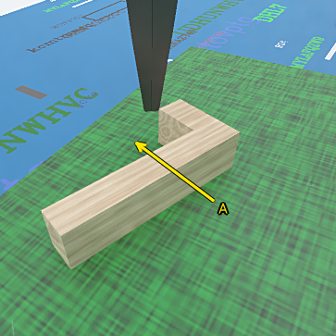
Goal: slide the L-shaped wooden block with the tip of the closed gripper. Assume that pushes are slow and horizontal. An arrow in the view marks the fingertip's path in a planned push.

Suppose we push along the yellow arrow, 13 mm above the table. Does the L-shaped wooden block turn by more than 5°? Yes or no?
Yes
